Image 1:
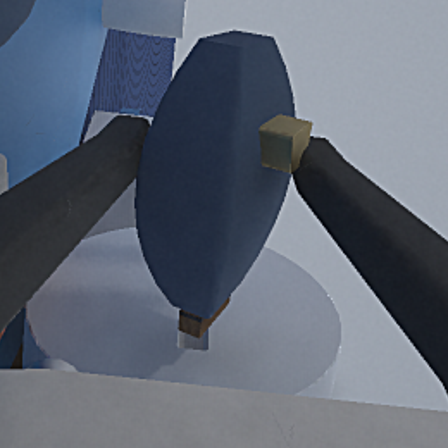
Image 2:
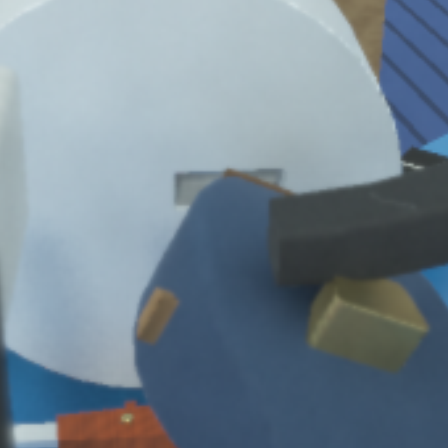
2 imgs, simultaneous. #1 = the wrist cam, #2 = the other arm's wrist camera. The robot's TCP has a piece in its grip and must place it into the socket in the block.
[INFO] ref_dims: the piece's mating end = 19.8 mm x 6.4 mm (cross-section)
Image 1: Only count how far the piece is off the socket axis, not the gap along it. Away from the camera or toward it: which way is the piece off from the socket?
toward
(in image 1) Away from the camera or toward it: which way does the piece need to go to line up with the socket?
away
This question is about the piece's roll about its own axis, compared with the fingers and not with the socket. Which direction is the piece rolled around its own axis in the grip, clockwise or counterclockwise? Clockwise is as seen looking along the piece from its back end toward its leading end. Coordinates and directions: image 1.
Clockwise
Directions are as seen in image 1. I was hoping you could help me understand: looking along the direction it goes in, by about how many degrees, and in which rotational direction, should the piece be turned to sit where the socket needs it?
25° counterclockwise
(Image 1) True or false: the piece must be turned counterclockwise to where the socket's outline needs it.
True
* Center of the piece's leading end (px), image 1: (204, 317)
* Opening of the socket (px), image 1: (193, 324)
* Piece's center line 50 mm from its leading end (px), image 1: (225, 147)
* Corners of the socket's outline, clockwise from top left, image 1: (182, 302), (206, 305), (205, 349), (179, 346)
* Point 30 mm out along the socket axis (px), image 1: (205, 230)
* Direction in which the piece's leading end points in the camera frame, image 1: [-0.11, 0.96, 0.24]
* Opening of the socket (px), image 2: (229, 189)
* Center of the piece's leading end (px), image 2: (265, 196)
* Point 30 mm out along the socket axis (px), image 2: (246, 280)
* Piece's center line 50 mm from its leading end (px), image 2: (306, 369)
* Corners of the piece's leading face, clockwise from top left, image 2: (228, 167), (315, 200), (300, 224), (213, 193)
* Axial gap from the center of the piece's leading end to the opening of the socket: 7.0 mm
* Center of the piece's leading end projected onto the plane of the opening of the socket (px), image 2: (260, 177)
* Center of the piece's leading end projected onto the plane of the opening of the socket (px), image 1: (201, 338)
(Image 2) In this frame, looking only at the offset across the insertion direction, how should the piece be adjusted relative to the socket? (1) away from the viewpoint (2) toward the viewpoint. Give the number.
1
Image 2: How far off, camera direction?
1.1 mm too close to the camera.
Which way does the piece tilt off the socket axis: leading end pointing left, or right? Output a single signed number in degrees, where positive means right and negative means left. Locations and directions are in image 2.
0
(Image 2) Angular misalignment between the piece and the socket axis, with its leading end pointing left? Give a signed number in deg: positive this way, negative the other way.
0
